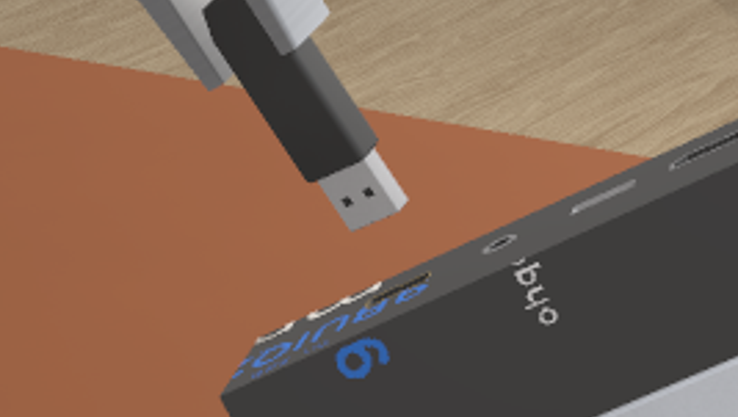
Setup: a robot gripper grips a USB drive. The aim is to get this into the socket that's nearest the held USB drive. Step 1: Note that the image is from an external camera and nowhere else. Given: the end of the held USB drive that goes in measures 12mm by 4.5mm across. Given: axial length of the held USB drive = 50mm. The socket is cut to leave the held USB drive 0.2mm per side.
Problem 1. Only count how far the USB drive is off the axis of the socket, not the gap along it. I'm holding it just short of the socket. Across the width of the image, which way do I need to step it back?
To the left.
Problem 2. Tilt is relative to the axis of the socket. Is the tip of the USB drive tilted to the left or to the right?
The tip is tilted to the right.
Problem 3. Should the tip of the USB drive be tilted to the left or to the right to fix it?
The tip should be tilted to the left.
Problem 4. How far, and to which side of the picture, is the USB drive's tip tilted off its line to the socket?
5° to the right
